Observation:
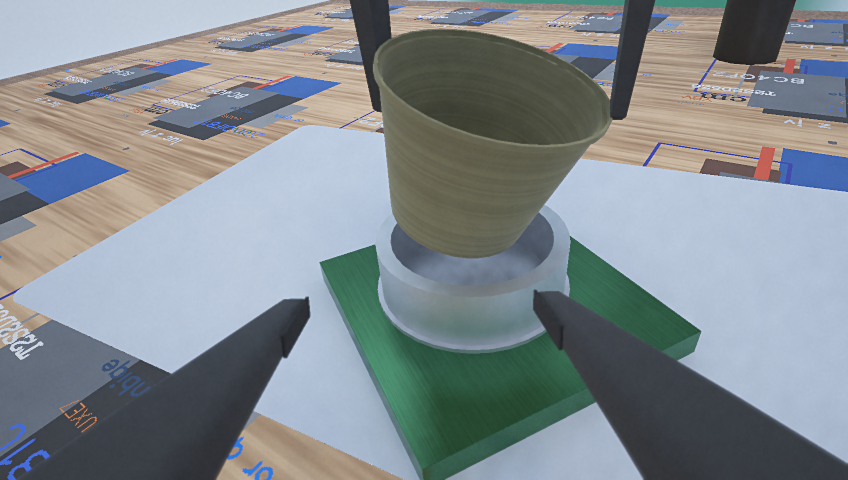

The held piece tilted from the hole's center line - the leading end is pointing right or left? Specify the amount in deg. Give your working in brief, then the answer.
Leading end at (457, 209)
50 mm back along its center line: (490, 91)
If it were straight, that would be at (452, 79)
The difference has a component of 38.1 px right
At about 3.11 px/mm, that's 38.1 / 3.11 = 12.3 mm
Its back end leans asin(12.3 / 50) = 14° that way, so its leading end points left
Answer: left, 14 deg
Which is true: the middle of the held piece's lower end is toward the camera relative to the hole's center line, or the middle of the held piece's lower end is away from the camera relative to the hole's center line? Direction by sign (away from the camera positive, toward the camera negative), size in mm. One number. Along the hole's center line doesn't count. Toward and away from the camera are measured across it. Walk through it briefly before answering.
Leading end at (457, 209), hole at (470, 233)
Gap along the axis ≈ 8.4 mm
Pushed straight in, it lands at (457, 228)
Its miss has a component of 5.8 px away from the camera
Scale that way ≈ 1.4 px/mm
Offset = 5.8 / 1.4 = 4.1 mm
Answer: 4.1
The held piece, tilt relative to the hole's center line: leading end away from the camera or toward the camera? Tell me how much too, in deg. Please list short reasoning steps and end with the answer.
If it were straight, the held piece would be seen about 59° from end-on
It's seen about 51° from end-on
Its back end leans 59 - 51 = 8° toward the camera, so its leading end points away from the camera
Answer: away, 8 deg
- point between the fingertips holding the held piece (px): (493, 110)
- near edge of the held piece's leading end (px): (454, 256)
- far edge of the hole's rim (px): (468, 194)
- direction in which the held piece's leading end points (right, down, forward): [-0.17, 0.71, 0.68]
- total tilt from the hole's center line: 17 deg
